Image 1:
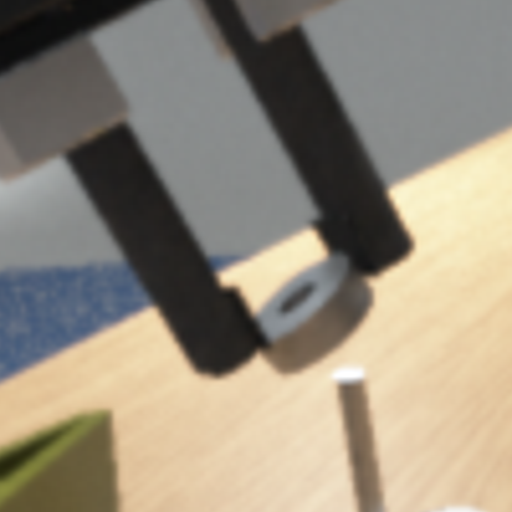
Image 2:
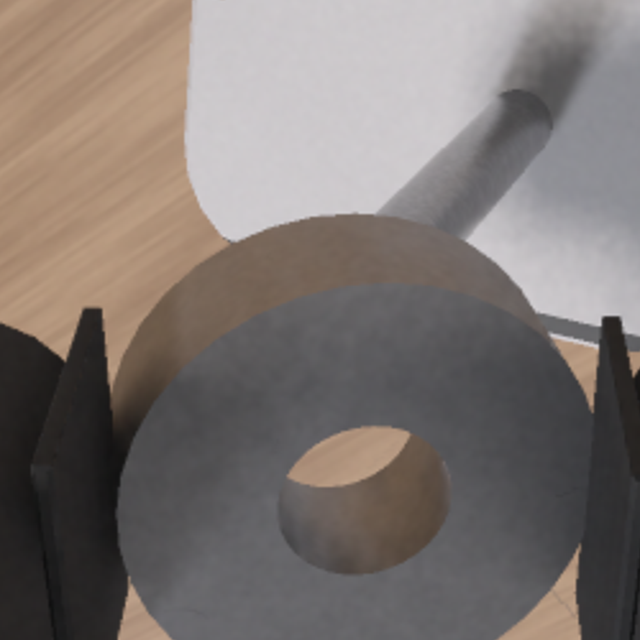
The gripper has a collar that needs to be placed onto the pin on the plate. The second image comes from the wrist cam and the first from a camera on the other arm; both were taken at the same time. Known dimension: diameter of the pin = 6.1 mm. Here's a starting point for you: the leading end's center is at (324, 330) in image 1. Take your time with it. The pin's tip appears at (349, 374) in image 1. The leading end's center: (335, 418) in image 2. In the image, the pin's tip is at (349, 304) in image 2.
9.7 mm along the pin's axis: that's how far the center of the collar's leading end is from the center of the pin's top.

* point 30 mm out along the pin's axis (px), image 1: (326, 230)
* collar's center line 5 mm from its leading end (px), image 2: (352, 463)
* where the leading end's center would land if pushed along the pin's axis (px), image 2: (388, 354)
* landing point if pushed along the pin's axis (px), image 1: (331, 375)
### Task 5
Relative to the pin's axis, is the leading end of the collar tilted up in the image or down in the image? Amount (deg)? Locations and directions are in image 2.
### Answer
up, 5°
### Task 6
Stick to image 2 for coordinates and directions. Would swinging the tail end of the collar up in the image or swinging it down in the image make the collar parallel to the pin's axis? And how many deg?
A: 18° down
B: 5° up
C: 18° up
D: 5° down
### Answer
B
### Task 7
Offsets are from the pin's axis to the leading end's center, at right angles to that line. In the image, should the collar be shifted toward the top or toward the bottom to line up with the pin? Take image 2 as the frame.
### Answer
Toward the top
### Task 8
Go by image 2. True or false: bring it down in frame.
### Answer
False
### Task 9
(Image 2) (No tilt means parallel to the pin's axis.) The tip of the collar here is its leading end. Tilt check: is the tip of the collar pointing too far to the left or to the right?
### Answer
left
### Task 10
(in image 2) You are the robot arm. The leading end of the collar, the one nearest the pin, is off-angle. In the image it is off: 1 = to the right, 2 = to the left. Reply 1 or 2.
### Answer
2
